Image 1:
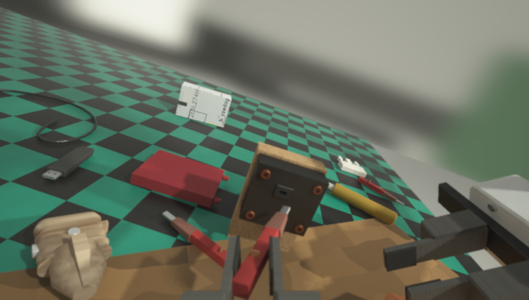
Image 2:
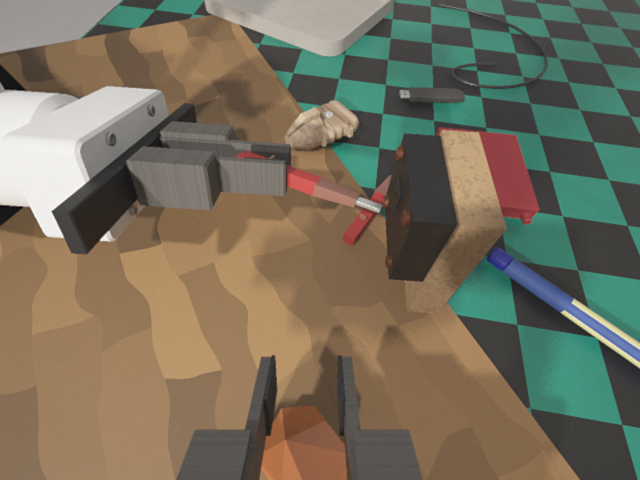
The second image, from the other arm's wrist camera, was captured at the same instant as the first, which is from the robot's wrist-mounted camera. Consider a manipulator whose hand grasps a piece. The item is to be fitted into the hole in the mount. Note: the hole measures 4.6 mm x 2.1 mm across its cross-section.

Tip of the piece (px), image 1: (286, 207)
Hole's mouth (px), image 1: (283, 192)
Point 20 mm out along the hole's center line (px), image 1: (285, 213)
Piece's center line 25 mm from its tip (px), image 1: (273, 230)
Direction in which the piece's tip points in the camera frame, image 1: [0.33, -0.25, 0.91]
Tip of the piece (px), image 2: (380, 208)
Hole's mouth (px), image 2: (396, 193)
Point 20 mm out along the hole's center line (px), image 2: (345, 189)
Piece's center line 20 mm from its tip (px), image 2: (334, 192)
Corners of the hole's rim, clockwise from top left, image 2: (396, 187), (397, 195), (396, 199), (395, 190)
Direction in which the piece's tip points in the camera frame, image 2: [0.91, 0.35, -0.21]
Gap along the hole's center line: 0.0051 m
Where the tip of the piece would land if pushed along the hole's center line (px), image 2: (393, 209)
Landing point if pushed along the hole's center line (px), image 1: (285, 202)
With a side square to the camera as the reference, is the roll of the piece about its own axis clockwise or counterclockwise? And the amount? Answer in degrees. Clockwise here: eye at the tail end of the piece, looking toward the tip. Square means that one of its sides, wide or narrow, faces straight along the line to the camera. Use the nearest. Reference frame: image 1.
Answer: Hard to tell from this view: probably between 13 deg counterclockwise and 51 deg counterclockwise. I'd look again from closer, or from another side.
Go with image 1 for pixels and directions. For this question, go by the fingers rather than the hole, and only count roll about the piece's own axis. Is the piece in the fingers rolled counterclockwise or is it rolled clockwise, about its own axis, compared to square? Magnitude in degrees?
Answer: Can't tell exactly from this view: probably between 31 deg clockwise and 3 deg counterclockwise. I'd look again from closer, or from another side.
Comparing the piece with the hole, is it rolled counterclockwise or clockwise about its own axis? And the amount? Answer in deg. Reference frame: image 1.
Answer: Unclear from this view: probably between 3 deg clockwise and 31 deg counterclockwise. A closer look or another angle would help.
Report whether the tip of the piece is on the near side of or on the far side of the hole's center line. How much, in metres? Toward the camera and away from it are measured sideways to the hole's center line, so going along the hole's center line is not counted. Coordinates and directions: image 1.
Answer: 0.0068 m to the far side
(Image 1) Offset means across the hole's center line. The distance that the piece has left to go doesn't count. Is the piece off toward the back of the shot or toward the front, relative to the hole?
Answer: Toward the back
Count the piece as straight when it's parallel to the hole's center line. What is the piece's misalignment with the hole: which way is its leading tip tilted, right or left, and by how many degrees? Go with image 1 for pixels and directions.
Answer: Right, 18 degrees
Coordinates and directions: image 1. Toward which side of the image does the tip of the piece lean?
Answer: Right
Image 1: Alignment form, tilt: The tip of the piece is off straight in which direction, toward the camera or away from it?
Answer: The tip is off straight by 9° away from the camera.
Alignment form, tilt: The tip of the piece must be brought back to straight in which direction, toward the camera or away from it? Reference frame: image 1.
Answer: The tip must be brought back 9° toward the camera.
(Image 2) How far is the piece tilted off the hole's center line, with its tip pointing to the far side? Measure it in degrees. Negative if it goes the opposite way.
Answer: -14
